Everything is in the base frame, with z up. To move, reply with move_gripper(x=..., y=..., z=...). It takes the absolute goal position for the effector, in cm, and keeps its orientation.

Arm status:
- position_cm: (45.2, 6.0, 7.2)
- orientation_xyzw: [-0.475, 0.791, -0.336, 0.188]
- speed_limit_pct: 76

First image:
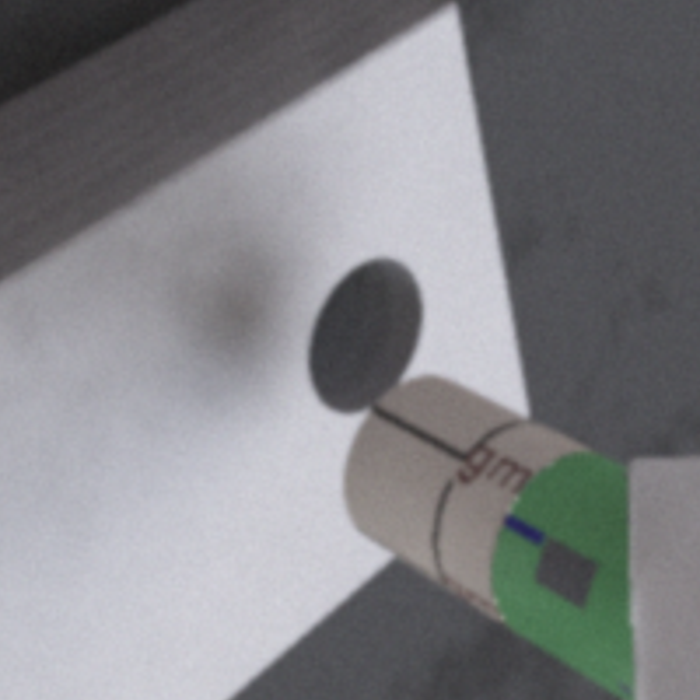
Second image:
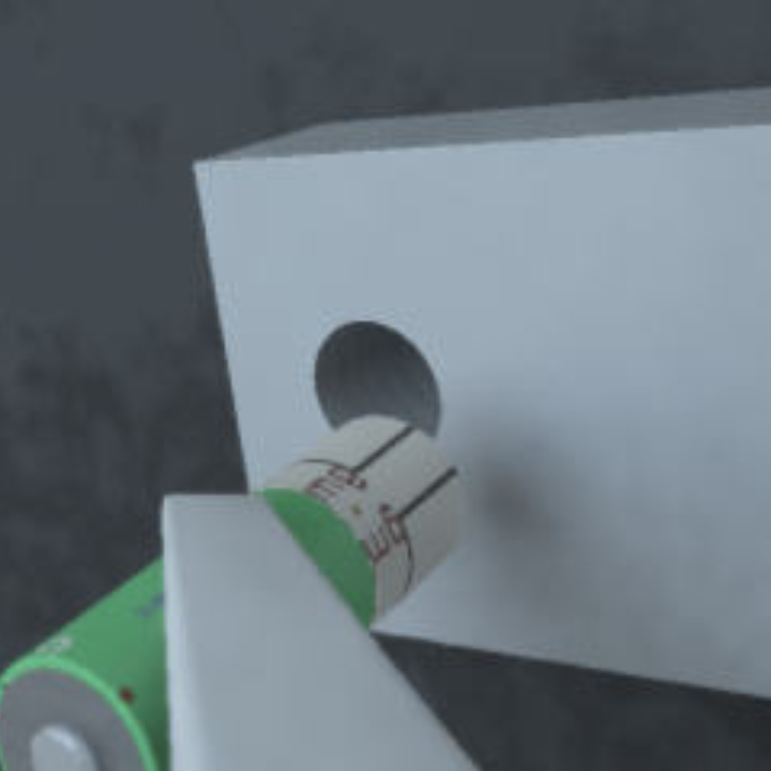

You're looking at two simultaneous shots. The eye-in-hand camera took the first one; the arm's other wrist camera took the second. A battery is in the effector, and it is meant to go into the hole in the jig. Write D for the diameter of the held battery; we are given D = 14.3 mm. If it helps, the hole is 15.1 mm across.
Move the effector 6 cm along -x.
move_gripper(x=39.2, y=6.0, z=7.2)
